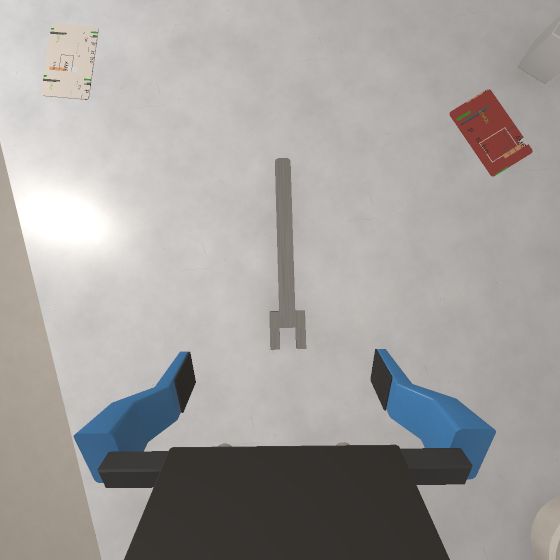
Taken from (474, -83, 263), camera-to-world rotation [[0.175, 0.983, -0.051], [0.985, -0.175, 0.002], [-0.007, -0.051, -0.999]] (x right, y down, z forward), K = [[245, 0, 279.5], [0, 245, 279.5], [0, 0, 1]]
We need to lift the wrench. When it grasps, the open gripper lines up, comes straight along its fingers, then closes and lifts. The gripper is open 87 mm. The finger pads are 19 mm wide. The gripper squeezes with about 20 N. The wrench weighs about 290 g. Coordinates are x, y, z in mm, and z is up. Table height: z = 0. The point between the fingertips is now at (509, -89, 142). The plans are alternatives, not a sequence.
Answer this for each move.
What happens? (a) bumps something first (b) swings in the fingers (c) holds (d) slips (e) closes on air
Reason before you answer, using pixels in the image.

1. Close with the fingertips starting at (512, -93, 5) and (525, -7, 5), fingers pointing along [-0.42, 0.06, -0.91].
Open fingertips: (278, 330) and (362, 328)
Their height above the table: 5 mm
Way in: a finger hits the wrench at (274, 343).
Answer: a

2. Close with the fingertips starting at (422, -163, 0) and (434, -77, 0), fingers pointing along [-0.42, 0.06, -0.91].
Open fingertips: (200, 258) and (281, 255)
Their height above the table: 0 mm
Way in: a finger hits the wrench at (286, 268).
Answer: a

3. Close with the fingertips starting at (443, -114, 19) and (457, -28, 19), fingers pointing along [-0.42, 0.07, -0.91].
Open fingertips: (246, 267) and (333, 266)
Their height above the table: 19 mm
Way in: clear.
Between the pads: nothing. They close 5 mm short of it.
Answer: e

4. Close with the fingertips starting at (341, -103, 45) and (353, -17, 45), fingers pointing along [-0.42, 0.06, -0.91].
Open fingertips: (235, 152) and (330, 149)
Their height above the table: 45 mm
Way in: clear.
Between the pads: nothing. They close 34 mm short of it.
Answer: e

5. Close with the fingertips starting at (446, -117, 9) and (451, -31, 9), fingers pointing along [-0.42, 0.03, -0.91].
Open fingertips: (244, 271) and (327, 262)
Their height above the table: 9 mm
Way in: clear.
The fingers overlap it by 5 mm from their tips.
Width at the pads: 17 mm
Once gripped, the pads press on it about 5° from head-on.
Weight: about 290 g
Center of mass: (285, 261)
The pads can hold that.
Answer: c
